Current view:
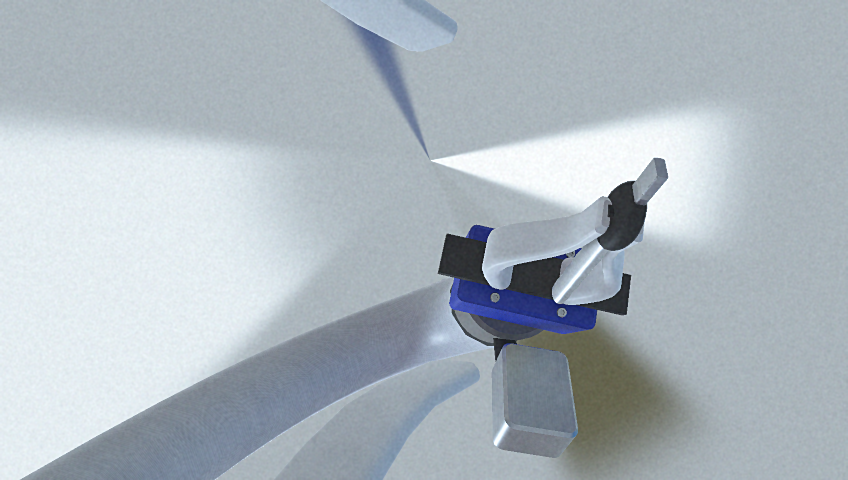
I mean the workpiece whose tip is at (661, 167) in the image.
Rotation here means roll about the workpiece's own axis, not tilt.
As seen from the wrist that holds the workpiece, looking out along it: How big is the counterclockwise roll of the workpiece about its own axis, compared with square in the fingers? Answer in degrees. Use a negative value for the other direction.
-5
